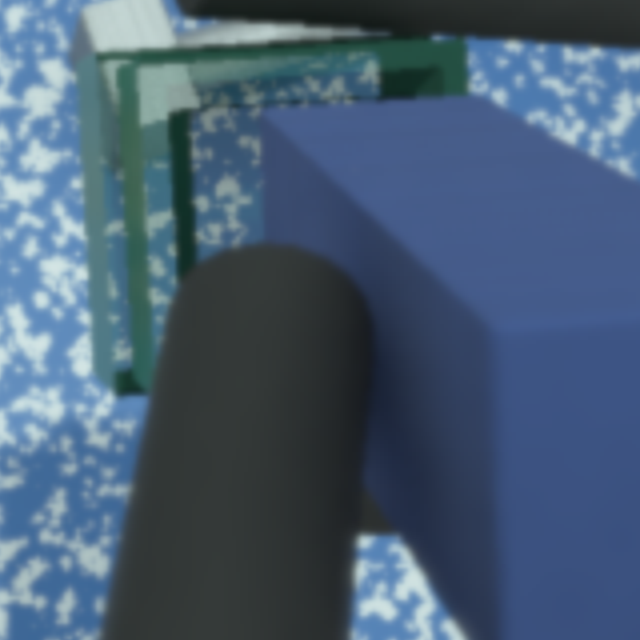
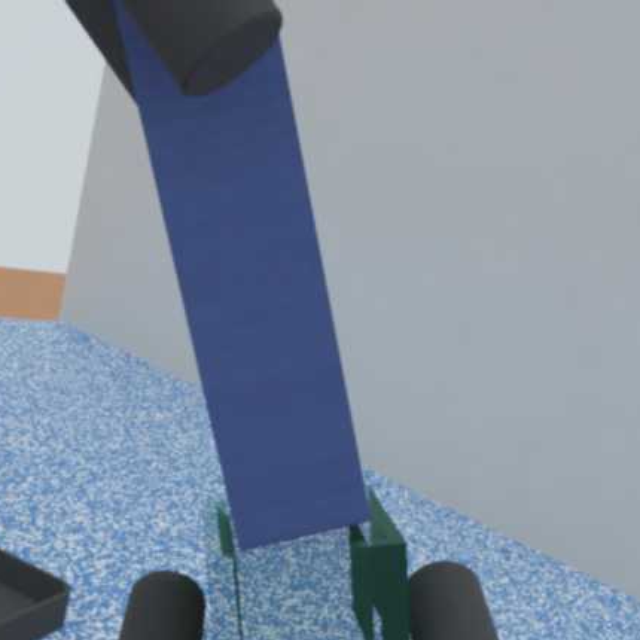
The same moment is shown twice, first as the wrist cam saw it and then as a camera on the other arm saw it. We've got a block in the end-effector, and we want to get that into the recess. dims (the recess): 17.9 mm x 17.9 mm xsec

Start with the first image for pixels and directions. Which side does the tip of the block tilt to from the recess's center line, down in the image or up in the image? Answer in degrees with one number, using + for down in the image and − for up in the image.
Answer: -8.0
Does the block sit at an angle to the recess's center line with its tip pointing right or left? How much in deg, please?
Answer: Right, 0.2°
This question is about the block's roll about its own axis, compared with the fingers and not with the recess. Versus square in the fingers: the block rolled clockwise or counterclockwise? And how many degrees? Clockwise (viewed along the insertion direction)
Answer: Clockwise, 0.5°
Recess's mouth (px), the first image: [314, 215]
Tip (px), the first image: [373, 212]
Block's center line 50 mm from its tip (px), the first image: [524, 351]
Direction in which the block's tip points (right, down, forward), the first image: [-0.22, -0.03, 0.98]
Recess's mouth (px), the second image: [295, 518]
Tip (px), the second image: [297, 516]
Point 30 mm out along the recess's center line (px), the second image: [282, 304]
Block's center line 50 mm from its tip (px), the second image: [217, 136]
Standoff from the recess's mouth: 1.9 mm
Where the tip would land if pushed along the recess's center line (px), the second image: [298, 529]
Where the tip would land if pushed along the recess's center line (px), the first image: [369, 212]
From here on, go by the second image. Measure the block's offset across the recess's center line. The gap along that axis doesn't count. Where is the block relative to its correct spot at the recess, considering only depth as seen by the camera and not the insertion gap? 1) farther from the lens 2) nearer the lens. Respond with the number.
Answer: 2
